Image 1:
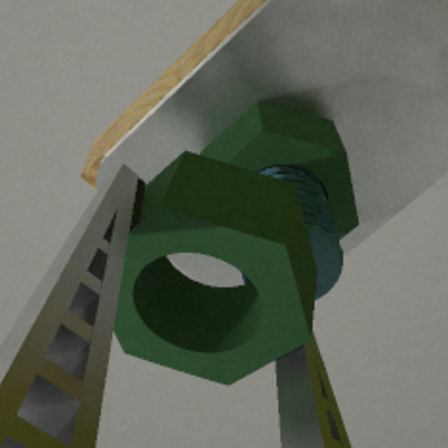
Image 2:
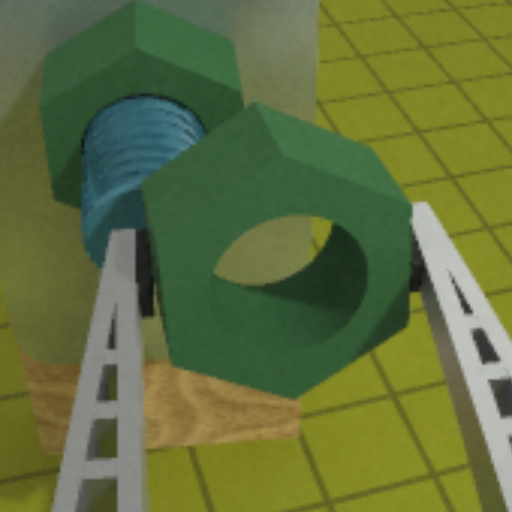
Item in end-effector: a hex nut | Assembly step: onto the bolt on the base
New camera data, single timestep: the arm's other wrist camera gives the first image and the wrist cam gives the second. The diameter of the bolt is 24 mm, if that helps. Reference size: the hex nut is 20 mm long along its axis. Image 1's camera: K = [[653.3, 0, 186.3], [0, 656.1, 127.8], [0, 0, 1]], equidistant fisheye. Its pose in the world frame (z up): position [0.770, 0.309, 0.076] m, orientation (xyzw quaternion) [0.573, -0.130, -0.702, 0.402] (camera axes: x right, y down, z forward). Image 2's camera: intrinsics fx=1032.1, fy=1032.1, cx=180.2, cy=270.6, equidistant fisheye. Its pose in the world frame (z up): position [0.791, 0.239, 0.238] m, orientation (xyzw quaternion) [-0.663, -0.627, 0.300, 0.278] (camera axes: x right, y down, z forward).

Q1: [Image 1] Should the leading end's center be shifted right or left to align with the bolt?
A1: right
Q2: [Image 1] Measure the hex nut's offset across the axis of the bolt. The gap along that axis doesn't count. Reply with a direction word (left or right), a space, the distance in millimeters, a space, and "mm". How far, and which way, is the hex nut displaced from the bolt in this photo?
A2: left 16 mm
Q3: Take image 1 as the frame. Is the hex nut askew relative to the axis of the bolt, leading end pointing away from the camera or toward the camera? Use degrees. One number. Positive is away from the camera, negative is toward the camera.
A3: -1
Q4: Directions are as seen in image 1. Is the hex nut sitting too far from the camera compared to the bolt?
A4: No
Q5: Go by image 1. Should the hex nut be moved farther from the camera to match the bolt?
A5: Yes
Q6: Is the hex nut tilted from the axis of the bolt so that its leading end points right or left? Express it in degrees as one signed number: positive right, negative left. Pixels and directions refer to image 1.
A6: 11
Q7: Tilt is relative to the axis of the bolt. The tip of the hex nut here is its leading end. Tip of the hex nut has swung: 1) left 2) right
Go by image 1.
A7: 2
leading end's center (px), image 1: (217, 241)
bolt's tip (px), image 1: (292, 269)
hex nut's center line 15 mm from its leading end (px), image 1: (202, 287)
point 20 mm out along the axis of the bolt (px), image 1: (303, 328)
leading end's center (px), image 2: (262, 222)
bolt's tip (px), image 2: (148, 238)
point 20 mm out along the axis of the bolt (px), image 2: (152, 318)
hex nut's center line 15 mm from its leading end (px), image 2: (282, 268)
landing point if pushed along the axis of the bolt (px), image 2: (259, 207)
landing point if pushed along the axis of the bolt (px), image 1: (216, 231)
